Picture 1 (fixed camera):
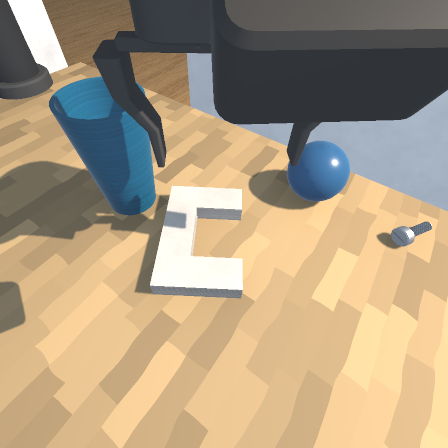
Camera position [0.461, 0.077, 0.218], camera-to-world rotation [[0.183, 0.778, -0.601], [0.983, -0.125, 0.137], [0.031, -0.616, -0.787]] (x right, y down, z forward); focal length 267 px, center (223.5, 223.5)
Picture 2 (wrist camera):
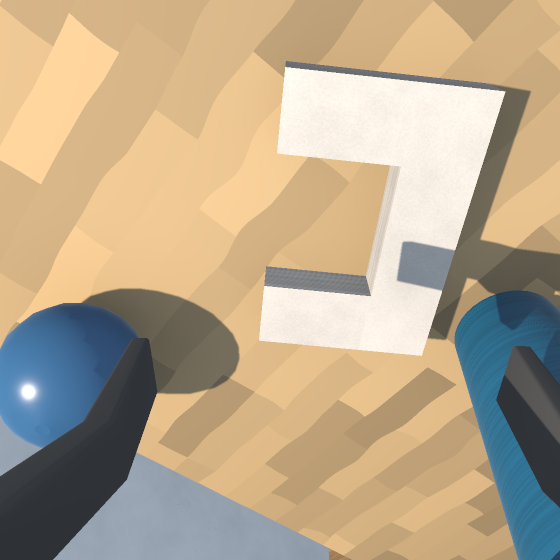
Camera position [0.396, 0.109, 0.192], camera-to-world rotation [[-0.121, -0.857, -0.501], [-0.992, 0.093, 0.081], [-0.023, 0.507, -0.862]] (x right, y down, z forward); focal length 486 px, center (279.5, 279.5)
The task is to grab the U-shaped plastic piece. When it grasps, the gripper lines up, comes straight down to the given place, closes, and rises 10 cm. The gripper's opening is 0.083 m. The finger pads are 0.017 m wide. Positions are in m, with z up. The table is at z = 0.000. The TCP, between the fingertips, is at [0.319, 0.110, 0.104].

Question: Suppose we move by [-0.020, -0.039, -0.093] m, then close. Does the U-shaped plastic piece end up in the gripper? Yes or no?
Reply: Yes
